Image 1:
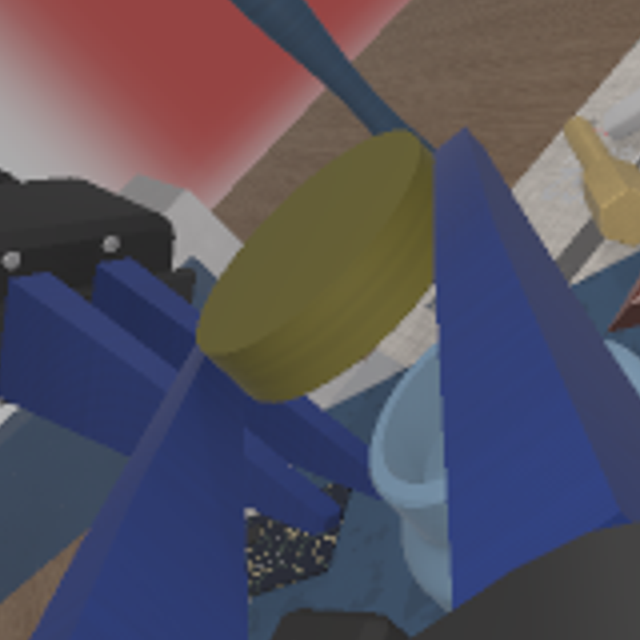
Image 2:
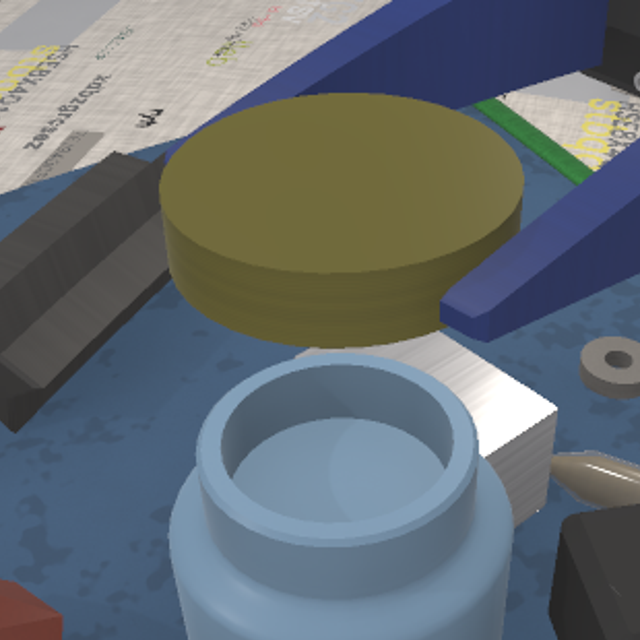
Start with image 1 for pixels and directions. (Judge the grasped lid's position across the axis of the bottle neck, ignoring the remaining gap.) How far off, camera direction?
6 mm too close to the camera.
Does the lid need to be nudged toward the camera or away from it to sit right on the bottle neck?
Away from it
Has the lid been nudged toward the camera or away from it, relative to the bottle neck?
Toward it
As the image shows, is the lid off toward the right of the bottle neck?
Yes
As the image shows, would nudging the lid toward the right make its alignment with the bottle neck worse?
Yes
